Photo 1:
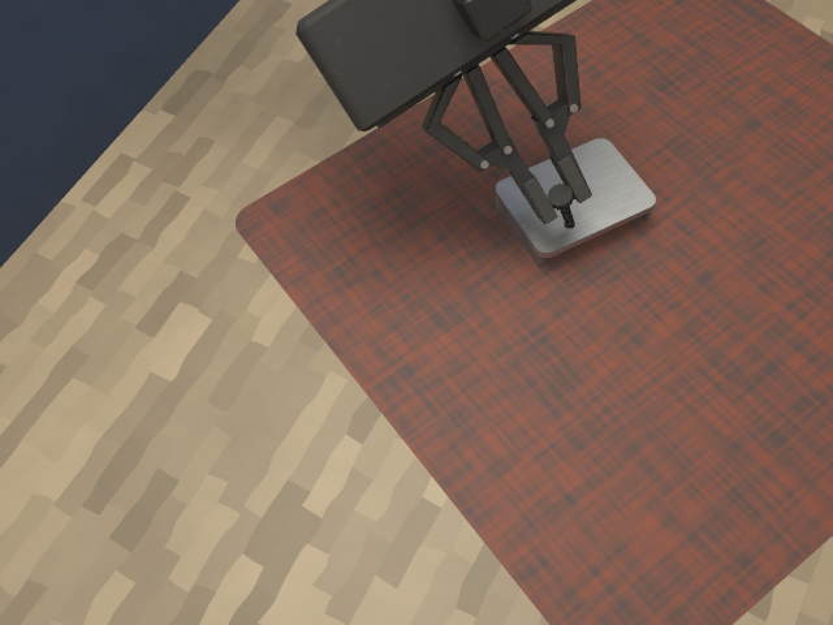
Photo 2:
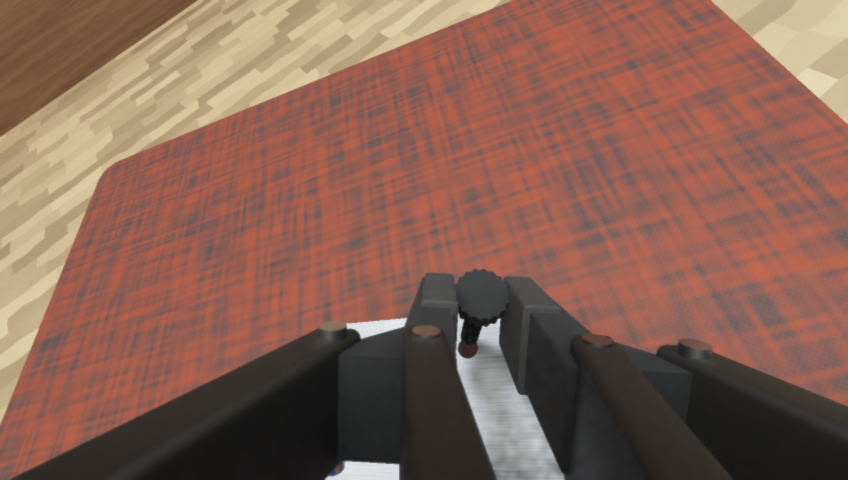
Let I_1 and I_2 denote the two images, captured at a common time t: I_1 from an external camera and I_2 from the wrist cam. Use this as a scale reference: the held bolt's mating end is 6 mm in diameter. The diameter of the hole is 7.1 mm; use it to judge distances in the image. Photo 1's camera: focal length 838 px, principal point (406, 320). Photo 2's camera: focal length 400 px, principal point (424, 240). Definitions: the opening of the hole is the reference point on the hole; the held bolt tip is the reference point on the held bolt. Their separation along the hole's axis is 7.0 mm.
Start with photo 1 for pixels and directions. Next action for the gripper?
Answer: Tilt the held bolt's back end 13° right and 13° farther from the camera, pivoting on its leading end. Move the held bolt 1 mm right and 3 mm farther from the camera. Then push it straight in.
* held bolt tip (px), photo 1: (569, 220)
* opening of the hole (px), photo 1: (569, 224)
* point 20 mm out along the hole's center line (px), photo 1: (572, 204)
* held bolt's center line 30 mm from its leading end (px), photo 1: (561, 198)
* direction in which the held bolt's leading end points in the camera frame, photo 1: [0.33, 0.32, 0.89]
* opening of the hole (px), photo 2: (467, 348)
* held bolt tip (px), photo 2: (469, 336)
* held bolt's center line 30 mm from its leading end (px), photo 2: (479, 300)
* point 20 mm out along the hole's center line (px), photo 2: (453, 330)
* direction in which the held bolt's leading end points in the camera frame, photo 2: [0.00, 0.53, 0.85]
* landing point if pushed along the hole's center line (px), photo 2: (473, 342)
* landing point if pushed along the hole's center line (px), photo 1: (568, 227)
